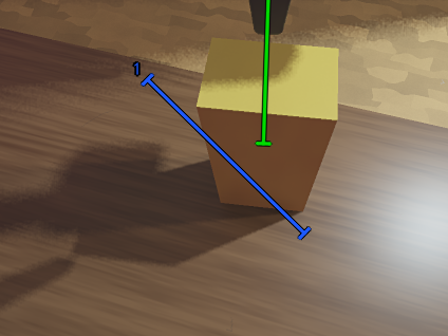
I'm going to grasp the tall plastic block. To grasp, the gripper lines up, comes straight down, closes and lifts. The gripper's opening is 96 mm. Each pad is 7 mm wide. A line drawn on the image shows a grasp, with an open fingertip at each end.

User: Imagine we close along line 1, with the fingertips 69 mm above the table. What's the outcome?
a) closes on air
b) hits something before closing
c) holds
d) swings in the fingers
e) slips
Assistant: e
